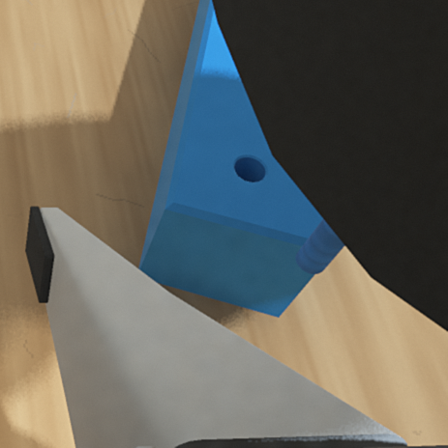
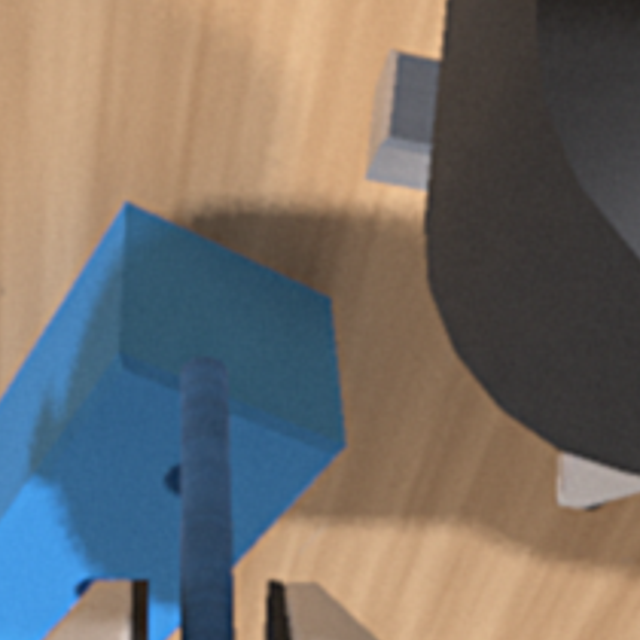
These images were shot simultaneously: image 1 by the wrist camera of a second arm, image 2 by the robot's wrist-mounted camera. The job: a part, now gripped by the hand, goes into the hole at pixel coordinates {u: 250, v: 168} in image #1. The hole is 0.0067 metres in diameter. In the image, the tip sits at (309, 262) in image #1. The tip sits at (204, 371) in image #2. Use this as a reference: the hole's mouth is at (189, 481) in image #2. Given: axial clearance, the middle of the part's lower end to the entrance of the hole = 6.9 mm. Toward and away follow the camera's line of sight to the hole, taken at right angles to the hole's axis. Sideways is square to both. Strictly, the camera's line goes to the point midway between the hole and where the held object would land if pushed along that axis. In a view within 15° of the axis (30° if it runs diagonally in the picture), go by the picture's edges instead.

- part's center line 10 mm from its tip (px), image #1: (331, 234)
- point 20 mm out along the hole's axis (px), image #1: (283, 107)
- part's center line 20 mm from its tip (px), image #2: (206, 498)
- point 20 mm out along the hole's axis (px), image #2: (189, 598)
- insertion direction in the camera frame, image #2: [-0.06, -0.77, 0.64]
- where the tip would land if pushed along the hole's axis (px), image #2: (204, 332)
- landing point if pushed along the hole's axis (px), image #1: (296, 279)

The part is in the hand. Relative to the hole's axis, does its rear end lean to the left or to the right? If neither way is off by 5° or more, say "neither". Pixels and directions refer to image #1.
neither

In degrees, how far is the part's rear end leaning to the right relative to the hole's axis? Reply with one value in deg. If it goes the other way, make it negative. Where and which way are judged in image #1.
0

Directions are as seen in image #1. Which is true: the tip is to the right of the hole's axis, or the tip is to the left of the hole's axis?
right

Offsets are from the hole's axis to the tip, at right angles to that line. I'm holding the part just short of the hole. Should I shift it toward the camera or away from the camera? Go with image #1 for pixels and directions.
I should shift it away from the camera.

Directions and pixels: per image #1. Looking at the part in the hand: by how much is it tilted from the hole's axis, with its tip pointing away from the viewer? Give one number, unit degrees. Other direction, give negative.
0

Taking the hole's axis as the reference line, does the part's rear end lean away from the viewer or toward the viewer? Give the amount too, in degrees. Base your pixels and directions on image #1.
0°
